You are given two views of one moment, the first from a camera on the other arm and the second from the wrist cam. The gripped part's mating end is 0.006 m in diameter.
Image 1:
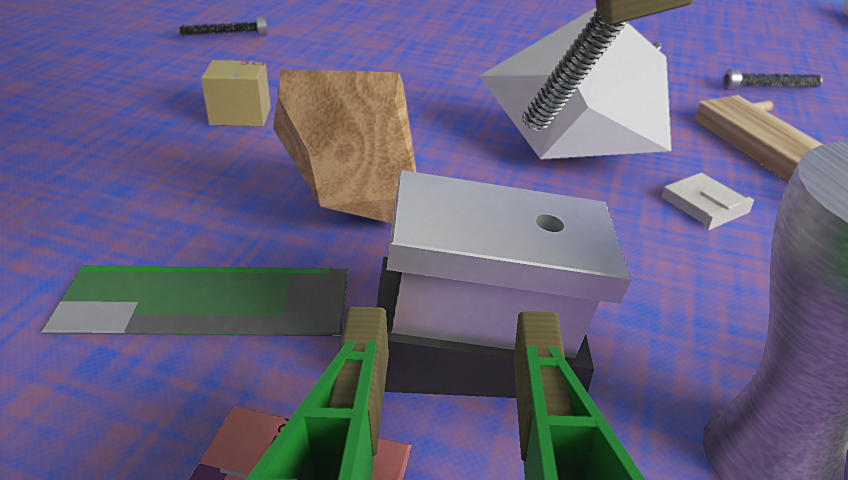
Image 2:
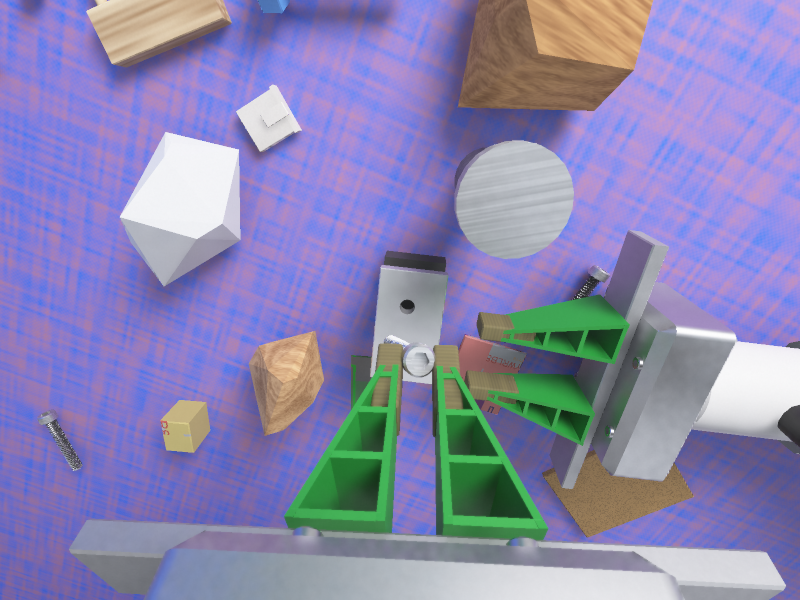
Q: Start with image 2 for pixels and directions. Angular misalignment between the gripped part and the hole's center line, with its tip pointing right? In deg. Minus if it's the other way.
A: -12.6
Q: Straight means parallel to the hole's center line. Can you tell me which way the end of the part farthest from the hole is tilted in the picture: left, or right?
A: Right
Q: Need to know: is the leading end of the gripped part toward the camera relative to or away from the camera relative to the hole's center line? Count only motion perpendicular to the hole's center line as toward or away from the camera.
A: Away
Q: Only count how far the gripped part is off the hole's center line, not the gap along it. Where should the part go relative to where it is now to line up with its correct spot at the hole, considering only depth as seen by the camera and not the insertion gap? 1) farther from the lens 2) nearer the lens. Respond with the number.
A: 2
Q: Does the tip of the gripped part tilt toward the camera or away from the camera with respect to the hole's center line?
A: Away
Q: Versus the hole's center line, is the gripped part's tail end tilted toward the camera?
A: Yes
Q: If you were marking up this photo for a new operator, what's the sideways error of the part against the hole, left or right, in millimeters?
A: Left, 4.0 mm
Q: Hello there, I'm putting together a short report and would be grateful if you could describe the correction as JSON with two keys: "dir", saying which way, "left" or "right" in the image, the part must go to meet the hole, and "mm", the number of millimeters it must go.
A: {"dir": "right", "mm": 4.0}
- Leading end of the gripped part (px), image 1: [533, 121]
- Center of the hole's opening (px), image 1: [549, 223]
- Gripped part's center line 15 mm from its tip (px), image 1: [574, 66]
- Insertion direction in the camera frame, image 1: [-0.16, 0.79, 0.59]
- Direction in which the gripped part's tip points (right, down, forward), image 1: [-0.39, 0.56, 0.73]
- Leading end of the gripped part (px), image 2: [390, 342]
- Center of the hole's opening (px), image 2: [407, 306]
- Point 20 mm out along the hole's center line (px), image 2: [405, 321]
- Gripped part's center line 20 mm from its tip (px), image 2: [402, 350]
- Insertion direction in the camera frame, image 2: [0.05, -0.25, 0.97]
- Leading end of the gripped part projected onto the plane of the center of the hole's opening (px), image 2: [394, 325]
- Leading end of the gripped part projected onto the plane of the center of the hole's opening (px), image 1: [509, 205]
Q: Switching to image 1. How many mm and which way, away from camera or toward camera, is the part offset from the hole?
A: 2.1 mm away from the camera.
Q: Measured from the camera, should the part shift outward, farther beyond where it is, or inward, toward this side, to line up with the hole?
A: Inward
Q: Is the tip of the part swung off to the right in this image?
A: No.
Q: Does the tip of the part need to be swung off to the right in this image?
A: Yes.
